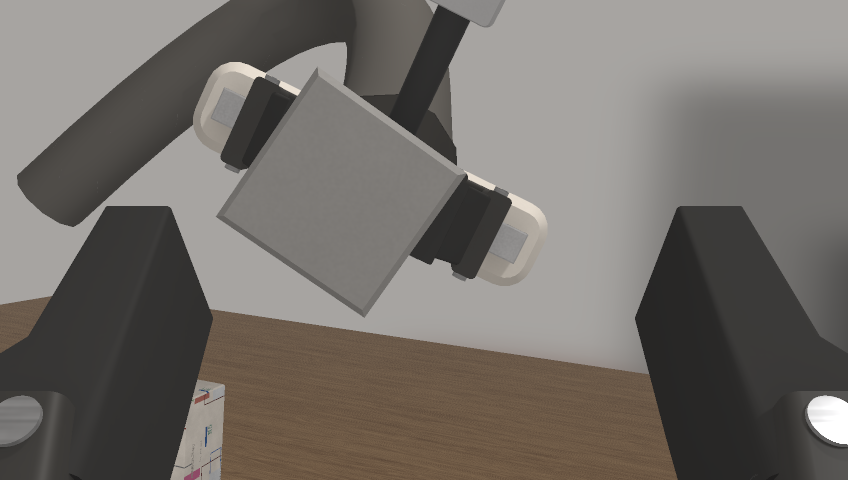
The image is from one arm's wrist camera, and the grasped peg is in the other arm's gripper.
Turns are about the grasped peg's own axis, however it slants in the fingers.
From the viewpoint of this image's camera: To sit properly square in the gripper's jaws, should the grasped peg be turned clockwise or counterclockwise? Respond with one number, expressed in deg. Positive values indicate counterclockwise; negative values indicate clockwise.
9
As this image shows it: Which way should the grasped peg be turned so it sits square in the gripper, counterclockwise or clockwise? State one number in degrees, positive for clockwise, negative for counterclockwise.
-9
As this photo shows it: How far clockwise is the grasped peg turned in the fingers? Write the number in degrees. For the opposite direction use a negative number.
9
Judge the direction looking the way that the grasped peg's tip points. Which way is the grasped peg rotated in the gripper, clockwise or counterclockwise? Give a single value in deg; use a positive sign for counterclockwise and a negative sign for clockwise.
9
